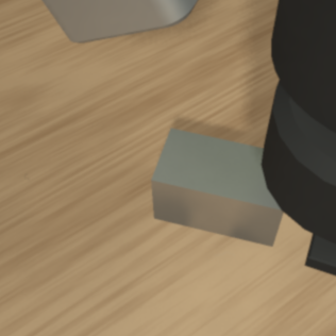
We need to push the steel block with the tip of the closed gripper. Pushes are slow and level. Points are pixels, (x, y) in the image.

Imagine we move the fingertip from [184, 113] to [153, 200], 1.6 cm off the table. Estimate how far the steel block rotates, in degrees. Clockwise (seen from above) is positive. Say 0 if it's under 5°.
-56
